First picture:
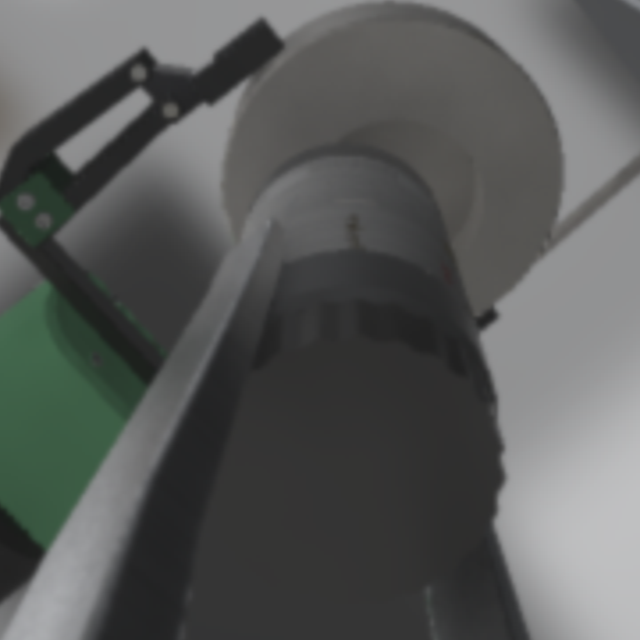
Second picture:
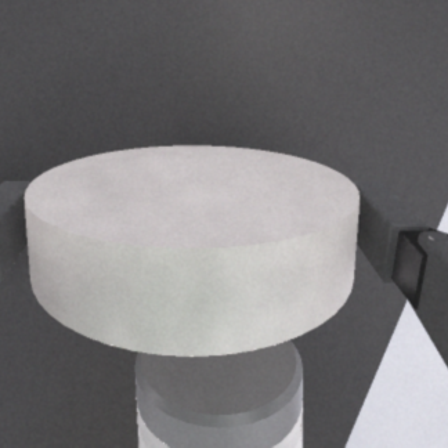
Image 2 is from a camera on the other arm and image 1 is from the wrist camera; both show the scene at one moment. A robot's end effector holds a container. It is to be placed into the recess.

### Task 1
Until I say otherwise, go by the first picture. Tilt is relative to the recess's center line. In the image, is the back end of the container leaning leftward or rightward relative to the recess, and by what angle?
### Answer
Leftward, 2.0°

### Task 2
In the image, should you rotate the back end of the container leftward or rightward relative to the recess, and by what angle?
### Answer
Rightward, 2.0°

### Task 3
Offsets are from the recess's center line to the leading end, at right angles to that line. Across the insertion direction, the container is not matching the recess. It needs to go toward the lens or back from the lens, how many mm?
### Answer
Back from the lens, 7 mm.

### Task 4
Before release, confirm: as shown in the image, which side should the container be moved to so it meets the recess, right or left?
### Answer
Right
